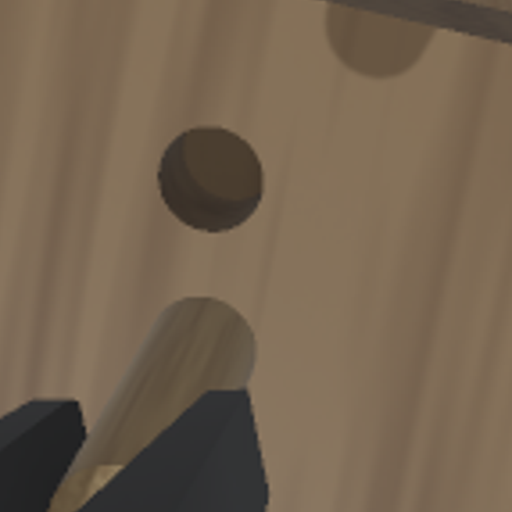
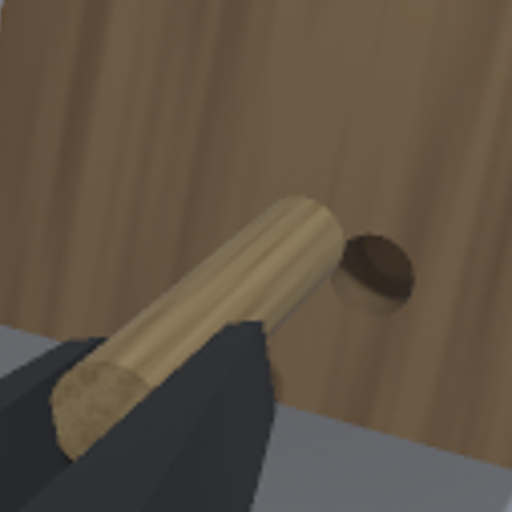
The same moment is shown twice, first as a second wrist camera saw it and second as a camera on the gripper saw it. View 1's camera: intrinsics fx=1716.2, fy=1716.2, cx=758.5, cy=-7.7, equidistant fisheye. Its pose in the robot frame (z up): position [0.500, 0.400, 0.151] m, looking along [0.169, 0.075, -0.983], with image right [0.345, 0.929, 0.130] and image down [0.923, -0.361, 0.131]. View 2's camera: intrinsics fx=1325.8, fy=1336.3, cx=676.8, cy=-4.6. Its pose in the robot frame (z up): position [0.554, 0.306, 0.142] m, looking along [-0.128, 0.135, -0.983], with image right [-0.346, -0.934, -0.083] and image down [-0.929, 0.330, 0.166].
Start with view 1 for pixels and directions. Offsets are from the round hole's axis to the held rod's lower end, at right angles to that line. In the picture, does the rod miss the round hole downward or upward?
It misses downward in the picture.
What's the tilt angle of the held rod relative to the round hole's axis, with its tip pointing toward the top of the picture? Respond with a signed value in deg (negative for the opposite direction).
-0.8
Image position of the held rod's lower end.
[202, 348]
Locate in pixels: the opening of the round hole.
[210, 179]
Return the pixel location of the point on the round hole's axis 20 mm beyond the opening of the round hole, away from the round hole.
[159, 247]
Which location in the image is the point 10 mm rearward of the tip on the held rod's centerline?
[180, 394]
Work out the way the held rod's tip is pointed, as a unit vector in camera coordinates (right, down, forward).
[-0.16, -0.12, 0.98]
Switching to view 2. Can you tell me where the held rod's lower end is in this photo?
[300, 240]
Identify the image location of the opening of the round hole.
[372, 276]
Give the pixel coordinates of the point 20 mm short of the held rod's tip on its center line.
[197, 336]
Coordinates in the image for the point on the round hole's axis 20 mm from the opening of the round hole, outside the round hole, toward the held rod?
[301, 362]
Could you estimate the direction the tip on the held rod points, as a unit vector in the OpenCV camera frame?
[0.11, -0.18, 0.98]
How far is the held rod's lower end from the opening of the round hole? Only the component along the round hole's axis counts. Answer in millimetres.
15.1 mm
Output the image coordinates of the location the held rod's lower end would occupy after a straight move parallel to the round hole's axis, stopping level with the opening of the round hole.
[354, 188]
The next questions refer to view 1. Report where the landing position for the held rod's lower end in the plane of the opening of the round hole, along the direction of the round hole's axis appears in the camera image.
[235, 288]
